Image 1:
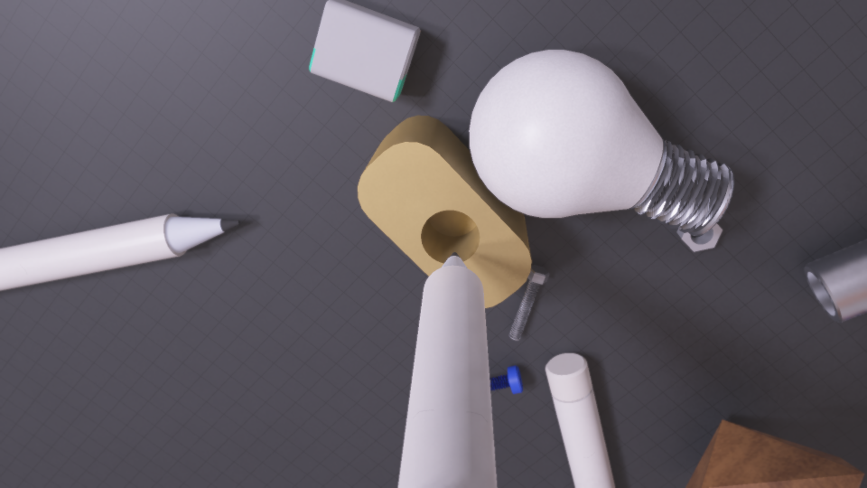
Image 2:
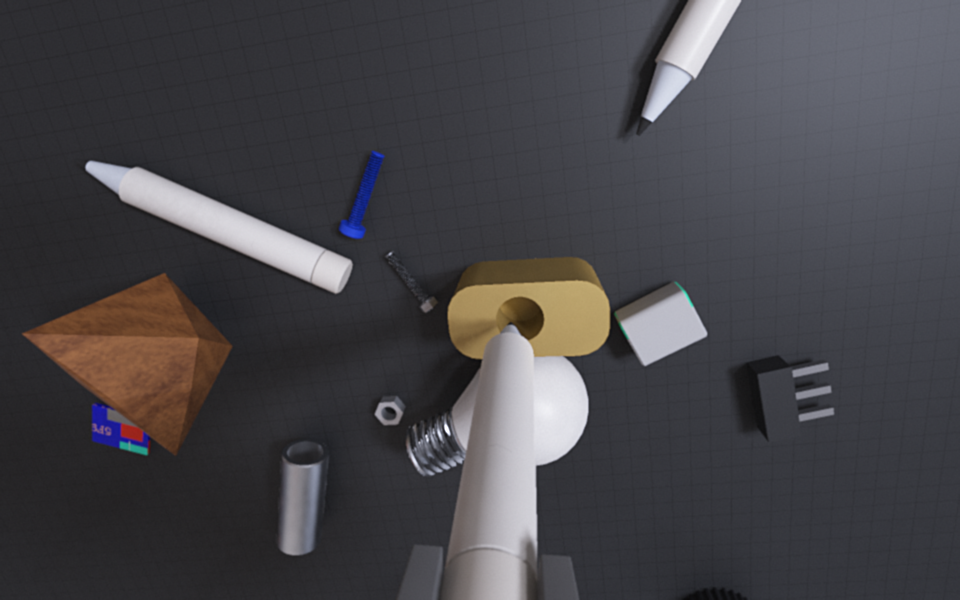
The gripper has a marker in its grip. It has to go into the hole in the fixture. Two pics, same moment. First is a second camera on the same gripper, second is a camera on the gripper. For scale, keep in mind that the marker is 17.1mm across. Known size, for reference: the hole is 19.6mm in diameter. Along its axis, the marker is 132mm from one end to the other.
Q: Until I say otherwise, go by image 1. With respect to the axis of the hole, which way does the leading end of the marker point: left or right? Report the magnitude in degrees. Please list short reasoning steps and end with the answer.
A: Leading end at (454, 254)
50 mm back along its center line: (452, 334)
If it were straight, that would be at (445, 337)
The difference has a component of 6.1 px right
At about 4.0 px/mm, that's 6.1 / 4.0 = 1.5 mm
Its rear end leans asin(1.5 / 50) = 2° that way, so its leading end points left
Answer: 2 degrees left
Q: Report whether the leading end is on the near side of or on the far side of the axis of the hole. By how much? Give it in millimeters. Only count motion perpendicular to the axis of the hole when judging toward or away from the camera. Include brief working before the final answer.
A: Image 1: leading end at (454, 254), hole at (450, 237)
Image 2: leading end at (510, 323), hole at (520, 319)
Let g be the gap along the axis, d the offset away from image 1's camera, and s the offset to the right in image 1
s ≈ 2.1 mm
In image 1 it looks 5.3 mm out along the axis: 0.39 g + 0.92 d - 0.01 s = 5.3
In image 2 it looks 1.8 mm out along the axis: 0.35 g - 0.66 d + 0.66 s = 1.8
Solving: g = 6.7 mm, d = 2.9 mm
Answer: 2.9 mm to the far side
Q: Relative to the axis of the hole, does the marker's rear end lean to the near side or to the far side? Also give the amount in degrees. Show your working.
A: Leading end at (454, 254)
50 mm back along its center line: (452, 334)
If it were straight, that would be at (445, 337)
The difference has a component of 4.2 px to the near side
At about 3.43 px/mm, that's 4.2 / 3.43 = 1.2 mm
Its rear end leans asin(1.2 / 50) = 1° that way, so its leading end points to the far side
Answer: 1 degree to the near side
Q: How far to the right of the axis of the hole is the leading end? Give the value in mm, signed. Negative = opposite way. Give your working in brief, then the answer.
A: Leading end at (454, 254), hole at (450, 237)
Gap along the axis ≈ 6.7 mm
Pushed straight in, it lands at (455, 246)
Its miss has a component of 6.4 px right
Scale that way ≈ 3.01 px/mm
Offset = 6.4 / 3.01 = 2.1 mm
Answer: 2.1
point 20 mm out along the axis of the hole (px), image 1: (446, 263)
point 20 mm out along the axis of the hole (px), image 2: (519, 338)
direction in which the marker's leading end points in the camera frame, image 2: [0.09, -0.35, 0.93]
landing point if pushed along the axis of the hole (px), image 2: (511, 318)
